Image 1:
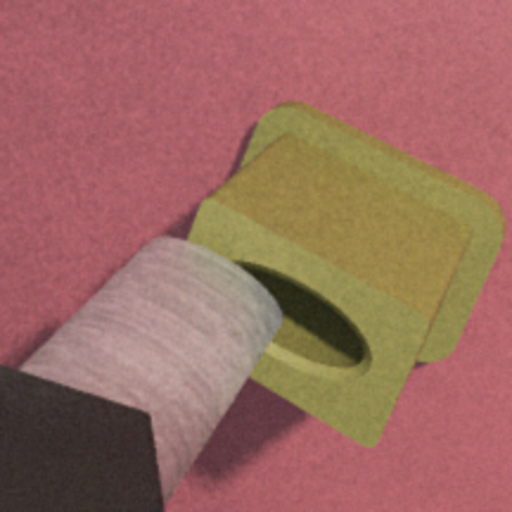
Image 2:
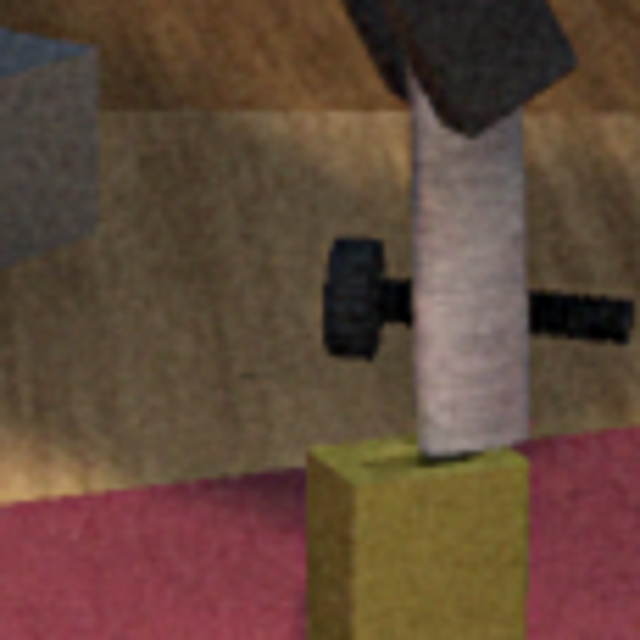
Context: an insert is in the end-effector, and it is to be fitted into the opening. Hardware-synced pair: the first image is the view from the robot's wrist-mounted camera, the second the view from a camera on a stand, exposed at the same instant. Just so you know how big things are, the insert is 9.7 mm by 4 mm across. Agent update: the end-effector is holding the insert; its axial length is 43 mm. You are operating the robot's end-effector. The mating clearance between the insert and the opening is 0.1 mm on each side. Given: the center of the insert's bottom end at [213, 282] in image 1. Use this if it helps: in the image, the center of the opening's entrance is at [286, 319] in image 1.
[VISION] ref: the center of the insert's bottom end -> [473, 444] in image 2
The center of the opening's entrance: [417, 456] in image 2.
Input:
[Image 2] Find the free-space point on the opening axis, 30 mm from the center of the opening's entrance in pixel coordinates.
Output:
[422, 88]

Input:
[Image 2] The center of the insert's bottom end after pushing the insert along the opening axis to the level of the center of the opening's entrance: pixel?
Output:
[473, 448]

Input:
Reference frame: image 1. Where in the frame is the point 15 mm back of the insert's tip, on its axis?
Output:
[130, 383]

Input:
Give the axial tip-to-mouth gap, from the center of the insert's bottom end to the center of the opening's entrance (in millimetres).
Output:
0.3 mm

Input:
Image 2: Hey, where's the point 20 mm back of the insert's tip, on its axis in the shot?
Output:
[468, 200]

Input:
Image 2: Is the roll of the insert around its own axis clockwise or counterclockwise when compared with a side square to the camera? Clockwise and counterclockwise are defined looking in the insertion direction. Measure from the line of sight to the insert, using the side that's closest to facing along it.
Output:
Counterclockwise

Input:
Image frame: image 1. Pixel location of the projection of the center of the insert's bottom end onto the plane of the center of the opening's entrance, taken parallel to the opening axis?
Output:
[215, 280]

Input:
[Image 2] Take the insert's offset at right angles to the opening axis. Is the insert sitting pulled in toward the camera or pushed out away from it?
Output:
Pushed out away from the camera, 2.4 mm.

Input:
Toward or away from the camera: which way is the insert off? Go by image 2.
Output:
Away from the camera

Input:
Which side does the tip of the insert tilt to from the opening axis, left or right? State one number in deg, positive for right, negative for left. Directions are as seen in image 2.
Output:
2

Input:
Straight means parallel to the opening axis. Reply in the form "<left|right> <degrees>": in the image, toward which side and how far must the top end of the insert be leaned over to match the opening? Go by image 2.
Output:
right 2
